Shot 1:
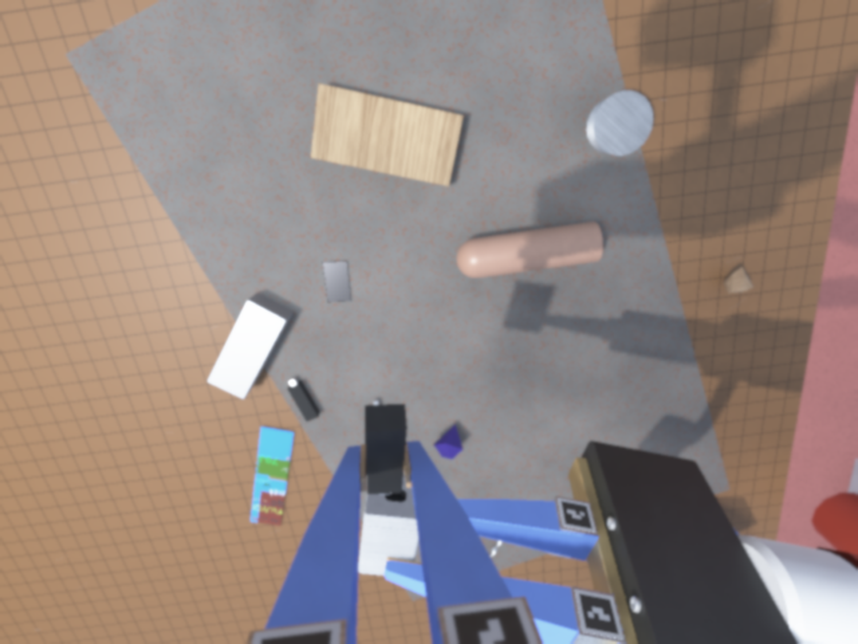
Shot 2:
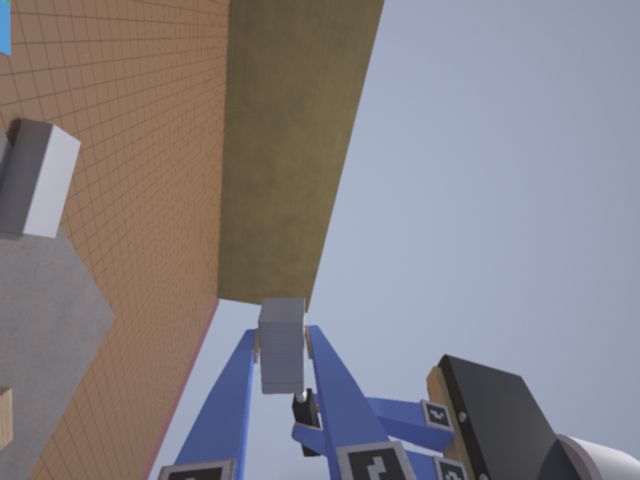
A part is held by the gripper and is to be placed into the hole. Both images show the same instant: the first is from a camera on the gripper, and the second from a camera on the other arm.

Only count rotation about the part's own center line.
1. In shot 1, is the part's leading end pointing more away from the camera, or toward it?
Away

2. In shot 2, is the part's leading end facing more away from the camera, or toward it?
Toward
